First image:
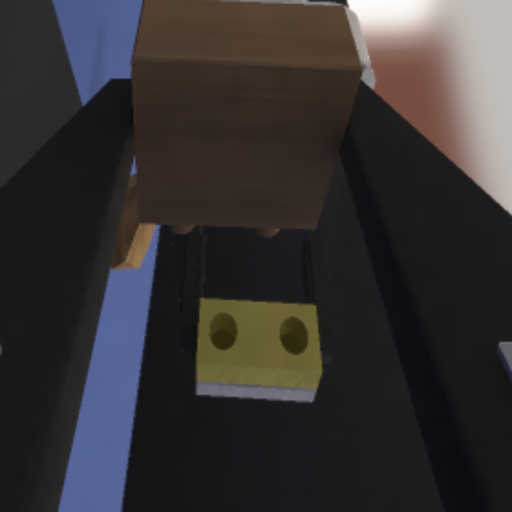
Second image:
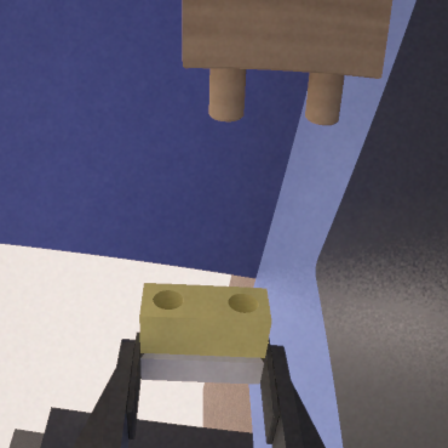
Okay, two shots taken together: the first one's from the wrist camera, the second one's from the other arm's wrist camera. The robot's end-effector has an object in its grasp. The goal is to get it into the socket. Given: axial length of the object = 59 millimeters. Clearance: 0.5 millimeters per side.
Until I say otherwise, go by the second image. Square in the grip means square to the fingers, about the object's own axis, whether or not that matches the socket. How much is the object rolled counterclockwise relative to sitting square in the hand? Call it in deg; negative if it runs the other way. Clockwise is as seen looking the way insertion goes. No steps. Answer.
0
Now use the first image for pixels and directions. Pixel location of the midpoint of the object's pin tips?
(223, 220)
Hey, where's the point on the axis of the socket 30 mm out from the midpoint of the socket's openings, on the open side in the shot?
(265, 280)
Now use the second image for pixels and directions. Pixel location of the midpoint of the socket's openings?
(205, 301)
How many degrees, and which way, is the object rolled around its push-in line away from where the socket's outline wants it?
2° counterclockwise.
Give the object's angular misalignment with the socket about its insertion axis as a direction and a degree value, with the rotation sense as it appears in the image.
anticlockwise 2 deg
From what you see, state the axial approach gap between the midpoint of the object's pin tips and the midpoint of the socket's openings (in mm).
49 mm
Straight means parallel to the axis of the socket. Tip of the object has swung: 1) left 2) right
2
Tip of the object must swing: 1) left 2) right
1
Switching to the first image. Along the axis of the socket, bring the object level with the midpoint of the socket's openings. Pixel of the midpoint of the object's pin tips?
(220, 314)
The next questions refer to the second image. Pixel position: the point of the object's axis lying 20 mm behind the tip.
(282, 17)
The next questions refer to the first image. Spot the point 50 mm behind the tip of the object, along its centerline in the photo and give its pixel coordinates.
(241, 67)
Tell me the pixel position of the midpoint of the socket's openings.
(258, 333)
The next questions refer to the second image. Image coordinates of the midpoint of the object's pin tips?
(274, 118)
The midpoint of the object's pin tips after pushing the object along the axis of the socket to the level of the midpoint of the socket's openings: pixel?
(248, 311)
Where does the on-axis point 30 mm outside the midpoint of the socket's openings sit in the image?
(214, 192)
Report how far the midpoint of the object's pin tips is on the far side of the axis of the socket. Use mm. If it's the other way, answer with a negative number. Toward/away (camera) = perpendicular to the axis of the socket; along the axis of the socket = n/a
-2
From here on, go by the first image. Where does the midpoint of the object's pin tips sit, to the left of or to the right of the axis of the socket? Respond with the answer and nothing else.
left
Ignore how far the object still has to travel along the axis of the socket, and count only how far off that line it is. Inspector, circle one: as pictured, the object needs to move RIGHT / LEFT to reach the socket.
Right
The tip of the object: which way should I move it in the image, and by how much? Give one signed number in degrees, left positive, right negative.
-2°
